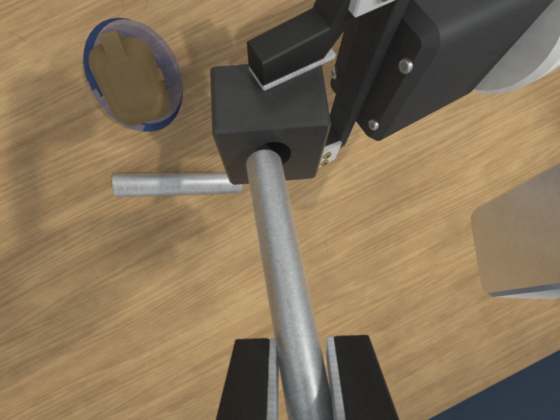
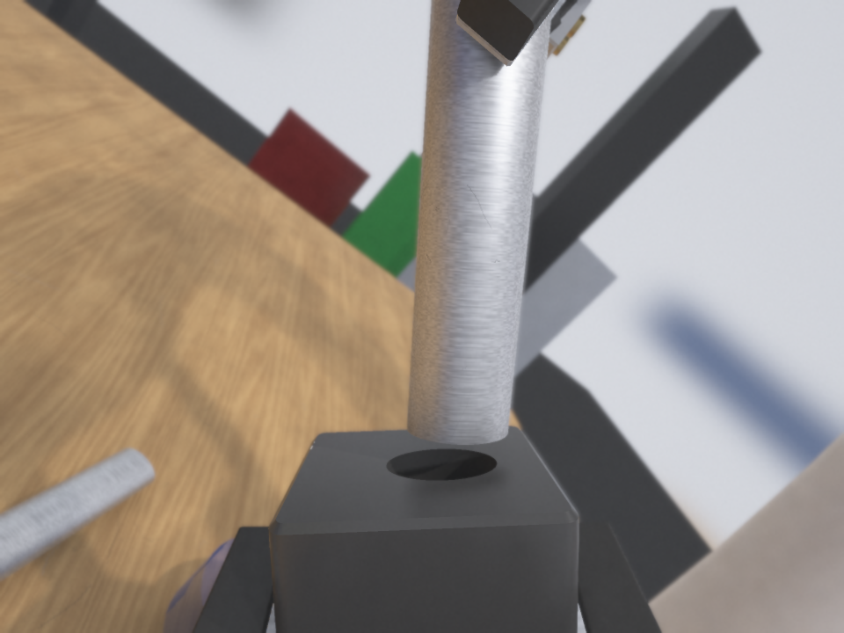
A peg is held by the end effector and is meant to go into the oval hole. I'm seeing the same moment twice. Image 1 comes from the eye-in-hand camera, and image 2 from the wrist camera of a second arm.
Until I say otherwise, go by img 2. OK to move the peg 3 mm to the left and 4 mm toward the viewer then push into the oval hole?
Not yet. Swing the peg's tail end 5° to the left and 5° away from the viewer, pivoting on its leading end. Roll it 4° clockwise, as seen from its tail end. Then make that move, and push it straight in.
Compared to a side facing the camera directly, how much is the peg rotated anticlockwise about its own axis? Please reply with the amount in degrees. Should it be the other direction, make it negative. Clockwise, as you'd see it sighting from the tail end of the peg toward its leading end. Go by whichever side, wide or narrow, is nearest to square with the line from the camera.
12
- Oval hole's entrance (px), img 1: (272, 155)
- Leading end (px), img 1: (264, 164)
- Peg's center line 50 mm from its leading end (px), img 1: (293, 323)
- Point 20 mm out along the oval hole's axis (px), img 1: (278, 211)
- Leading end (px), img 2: (457, 429)
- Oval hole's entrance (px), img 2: (441, 463)
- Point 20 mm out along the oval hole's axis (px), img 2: (438, 344)
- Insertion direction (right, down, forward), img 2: [0.03, 0.99, 0.13]
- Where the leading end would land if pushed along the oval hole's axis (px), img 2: (457, 454)
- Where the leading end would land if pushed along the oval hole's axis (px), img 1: (262, 152)
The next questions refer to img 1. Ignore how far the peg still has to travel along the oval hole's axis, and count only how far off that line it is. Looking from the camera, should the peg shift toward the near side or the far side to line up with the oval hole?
Far side
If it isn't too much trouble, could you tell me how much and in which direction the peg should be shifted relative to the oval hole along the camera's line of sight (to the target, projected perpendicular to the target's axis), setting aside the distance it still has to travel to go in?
3 mm away from the camera
